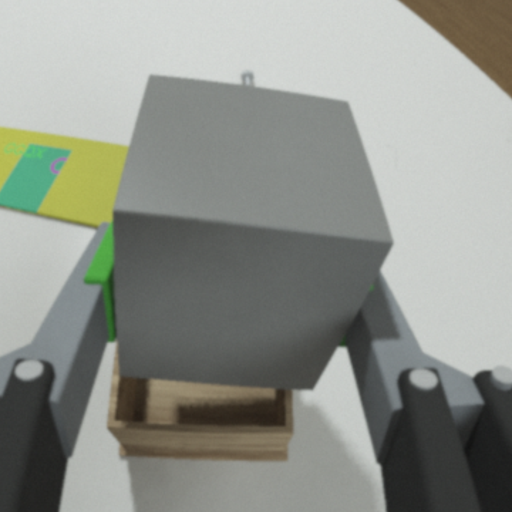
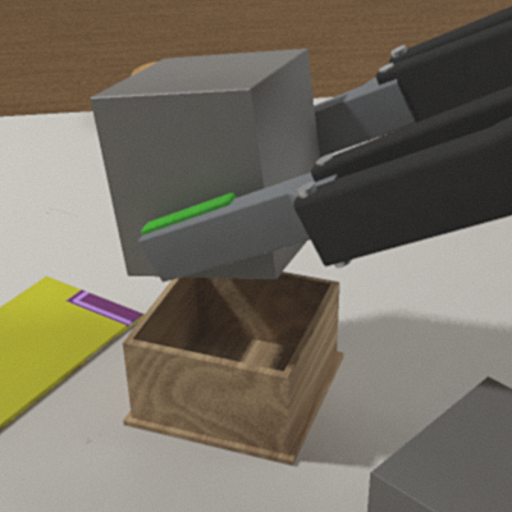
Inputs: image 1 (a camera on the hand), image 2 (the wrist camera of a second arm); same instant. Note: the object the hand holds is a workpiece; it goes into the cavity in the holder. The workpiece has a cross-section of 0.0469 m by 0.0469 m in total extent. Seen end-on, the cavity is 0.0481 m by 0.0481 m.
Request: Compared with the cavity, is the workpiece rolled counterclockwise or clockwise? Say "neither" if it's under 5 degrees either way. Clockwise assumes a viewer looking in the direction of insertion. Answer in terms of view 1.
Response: neither
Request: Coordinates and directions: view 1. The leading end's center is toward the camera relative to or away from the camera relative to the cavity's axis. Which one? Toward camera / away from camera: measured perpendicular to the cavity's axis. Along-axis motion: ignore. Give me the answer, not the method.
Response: away
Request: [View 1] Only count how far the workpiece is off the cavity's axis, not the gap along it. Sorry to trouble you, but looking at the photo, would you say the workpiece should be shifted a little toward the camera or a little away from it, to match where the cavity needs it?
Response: toward
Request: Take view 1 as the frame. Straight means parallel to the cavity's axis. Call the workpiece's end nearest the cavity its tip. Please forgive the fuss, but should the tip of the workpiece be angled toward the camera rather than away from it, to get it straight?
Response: No
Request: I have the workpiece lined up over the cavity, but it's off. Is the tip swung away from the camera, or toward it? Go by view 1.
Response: Toward the camera.
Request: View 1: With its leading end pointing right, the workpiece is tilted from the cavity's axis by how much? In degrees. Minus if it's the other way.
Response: -8.1
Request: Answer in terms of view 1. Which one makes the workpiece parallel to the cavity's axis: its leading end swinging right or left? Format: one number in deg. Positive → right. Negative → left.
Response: 8.1
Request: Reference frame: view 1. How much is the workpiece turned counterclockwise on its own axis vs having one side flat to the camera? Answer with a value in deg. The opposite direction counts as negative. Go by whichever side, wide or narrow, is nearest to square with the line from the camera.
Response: 8.7
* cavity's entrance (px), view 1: (202, 346)
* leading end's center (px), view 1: (219, 307)
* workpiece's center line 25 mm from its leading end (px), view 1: (233, 241)
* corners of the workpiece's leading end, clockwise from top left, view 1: (141, 235), (297, 252), (312, 391), (119, 376)
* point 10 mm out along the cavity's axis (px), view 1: (201, 332)
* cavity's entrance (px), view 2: (235, 310)
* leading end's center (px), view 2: (230, 246)
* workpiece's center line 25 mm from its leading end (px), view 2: (217, 167)
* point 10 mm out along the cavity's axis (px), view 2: (234, 283)
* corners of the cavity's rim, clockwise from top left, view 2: (194, 258), (331, 283), (283, 371), (132, 339)
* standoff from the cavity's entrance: 19.7 mm
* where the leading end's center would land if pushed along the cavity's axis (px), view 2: (232, 300)
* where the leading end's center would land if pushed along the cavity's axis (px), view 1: (219, 337)
